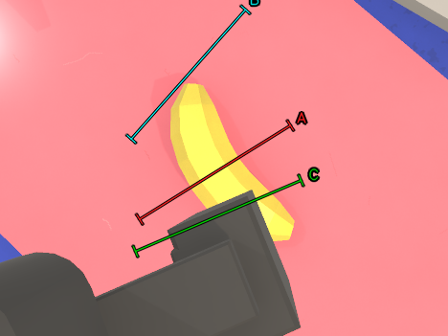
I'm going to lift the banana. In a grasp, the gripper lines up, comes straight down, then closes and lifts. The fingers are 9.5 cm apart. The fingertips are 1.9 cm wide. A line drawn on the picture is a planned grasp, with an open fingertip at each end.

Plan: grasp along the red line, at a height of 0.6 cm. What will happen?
It's held firmly, and lifts cleanly.
